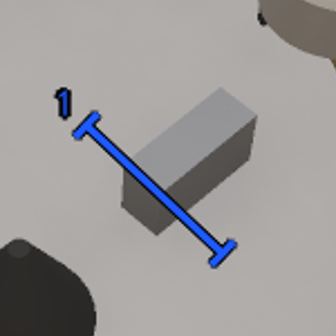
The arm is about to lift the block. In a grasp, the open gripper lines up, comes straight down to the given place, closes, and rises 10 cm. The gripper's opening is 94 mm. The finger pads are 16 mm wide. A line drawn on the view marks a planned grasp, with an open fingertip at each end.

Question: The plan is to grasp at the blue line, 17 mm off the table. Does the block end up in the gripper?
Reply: Yes
